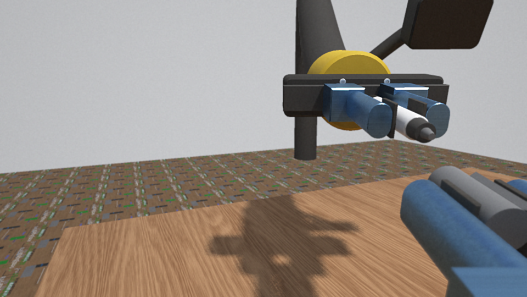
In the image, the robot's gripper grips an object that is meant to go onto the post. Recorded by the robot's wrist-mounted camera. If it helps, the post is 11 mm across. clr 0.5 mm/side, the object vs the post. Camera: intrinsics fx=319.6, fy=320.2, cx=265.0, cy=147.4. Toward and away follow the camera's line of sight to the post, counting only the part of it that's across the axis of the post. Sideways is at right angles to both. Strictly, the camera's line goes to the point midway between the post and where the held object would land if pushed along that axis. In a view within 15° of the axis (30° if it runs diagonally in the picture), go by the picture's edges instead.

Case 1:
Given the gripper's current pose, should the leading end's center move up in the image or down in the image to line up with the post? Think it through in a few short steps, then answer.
Leading end at (444, 182), post at (432, 136)
Gap along the axis ≈ 23.8 mm
Pushed straight on, it lands at (418, 162)
Its miss has a component of 29.2 px down in the image
Scale that way ≈ 2.26 px/mm
Offset = 29.2 / 2.26 = 12.9 mm
So: up
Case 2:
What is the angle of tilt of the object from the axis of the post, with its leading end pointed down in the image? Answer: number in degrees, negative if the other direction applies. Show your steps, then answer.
Leading end at (444, 182)
30 mm back along its center line: (496, 222)
If it were straight, that would be at (496, 222)
The difference has a component of 0.2 px up in the image
At about 3.39 px/mm, that's 0.2 / 3.39 = 0.1 mm
Its rear end leans asin(0.1 / 30) = 0° that way
So: 0
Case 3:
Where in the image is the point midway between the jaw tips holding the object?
(465, 203)
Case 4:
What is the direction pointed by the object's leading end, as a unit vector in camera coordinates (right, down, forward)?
[0.01, -0.30, 0.95]
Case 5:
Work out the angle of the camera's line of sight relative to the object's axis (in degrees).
36°
